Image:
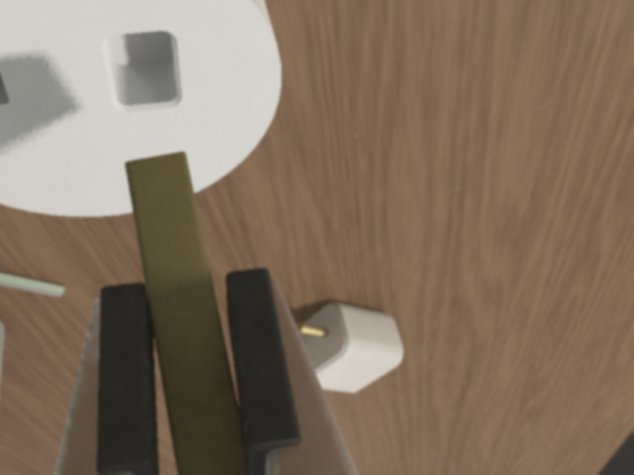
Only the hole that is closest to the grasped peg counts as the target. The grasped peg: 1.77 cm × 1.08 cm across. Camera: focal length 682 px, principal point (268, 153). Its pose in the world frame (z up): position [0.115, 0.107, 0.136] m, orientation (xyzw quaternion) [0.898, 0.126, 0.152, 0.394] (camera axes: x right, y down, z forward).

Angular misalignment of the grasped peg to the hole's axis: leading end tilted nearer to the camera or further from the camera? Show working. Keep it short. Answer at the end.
If it were straight, the grasped peg would be seen about 50° from end-on
It's seen about 69° from end-on
Its rear end leans 69 - 50 = 19° further from the camera, so its leading end points nearer to the camera
=> Nearer

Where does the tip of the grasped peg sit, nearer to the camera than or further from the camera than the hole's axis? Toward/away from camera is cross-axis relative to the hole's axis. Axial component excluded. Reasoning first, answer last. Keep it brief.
Leading end at (157, 174), hole at (143, 73)
Gap along the axis ≈ 28.8 mm
Pushed straight in, it lands at (148, 69)
Its miss has a component of 3.5 px nearer to the camera
Scale that way ≈ 3.57 px/mm
Offset = 3.5 / 3.57 = 1.0 mm
=> Nearer

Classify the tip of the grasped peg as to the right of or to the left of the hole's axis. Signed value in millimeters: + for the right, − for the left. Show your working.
Leading end at (157, 174), hole at (143, 73)
Gap along the axis ≈ 28.8 mm
Pushed straight in, it lands at (148, 69)
Its miss has a component of 4.6 px to the right
Scale that way ≈ 4.8 px/mm
Offset = 4.6 / 4.8 = 1.0 mm
=> 1.0

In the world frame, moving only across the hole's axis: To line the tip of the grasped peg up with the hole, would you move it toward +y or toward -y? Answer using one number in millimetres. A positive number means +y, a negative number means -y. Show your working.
Move to the right ≈ -1.0 mm, along [0.96, 0.29, 0.00]
Move further from the camera ≈ 1.0 mm, along [0.29, -0.96, 0.00]
y: -1.0 × 0.29 + 1.0 × -0.96 = -1.2 mm
=> -1.2

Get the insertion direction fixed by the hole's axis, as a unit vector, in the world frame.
[0.00, 0.00, -1.00]

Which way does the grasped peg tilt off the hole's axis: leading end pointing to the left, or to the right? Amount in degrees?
Left, 5°

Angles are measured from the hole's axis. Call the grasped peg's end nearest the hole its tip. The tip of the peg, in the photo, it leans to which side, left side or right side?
left

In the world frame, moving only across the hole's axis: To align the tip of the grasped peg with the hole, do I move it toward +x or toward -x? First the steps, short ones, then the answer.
Move to the right ≈ -1.0 mm, along [0.96, 0.29, 0.00]
Move further from the camera ≈ 1.0 mm, along [0.29, -0.96, 0.00]
x: -1.0 × 0.96 + 1.0 × 0.29 = -0.7 mm
=> -x

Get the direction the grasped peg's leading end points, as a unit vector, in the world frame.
[-0.18, 0.28, -0.94]

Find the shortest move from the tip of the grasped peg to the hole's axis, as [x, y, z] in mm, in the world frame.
[-0.6, -1.2, 0.0]
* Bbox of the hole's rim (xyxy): [105, 33, 178, 110]
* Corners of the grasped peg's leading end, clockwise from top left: (123, 161), (186, 150), (187, 184), (132, 195)
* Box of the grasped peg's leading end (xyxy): [123, 150, 187, 195]
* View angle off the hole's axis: 42°
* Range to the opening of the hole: 14.8 cm
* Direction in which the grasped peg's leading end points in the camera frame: [-0.23, -0.91, 0.35]
